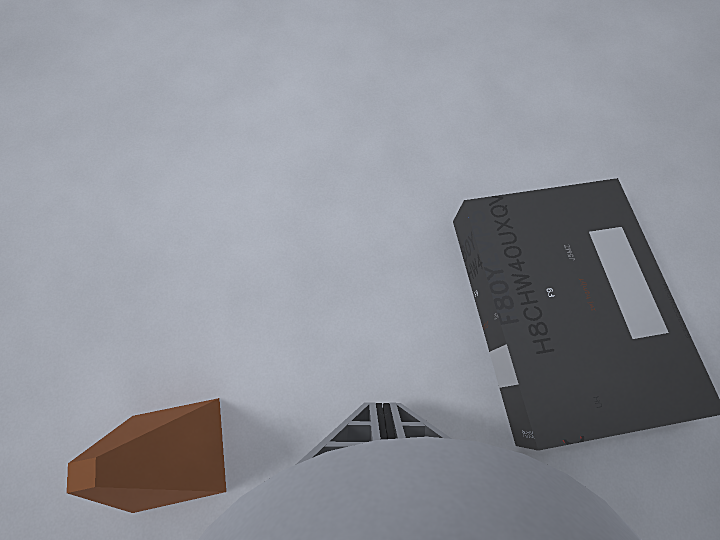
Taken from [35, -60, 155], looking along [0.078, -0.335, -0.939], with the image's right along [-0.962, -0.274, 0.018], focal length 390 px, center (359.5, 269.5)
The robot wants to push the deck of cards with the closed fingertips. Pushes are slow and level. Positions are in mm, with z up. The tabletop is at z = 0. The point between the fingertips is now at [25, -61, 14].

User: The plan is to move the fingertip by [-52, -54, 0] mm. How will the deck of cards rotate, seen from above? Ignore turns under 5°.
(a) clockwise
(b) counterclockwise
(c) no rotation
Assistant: c

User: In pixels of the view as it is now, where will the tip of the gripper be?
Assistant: [551, 312]

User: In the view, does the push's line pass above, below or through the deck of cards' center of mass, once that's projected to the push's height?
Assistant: Through it
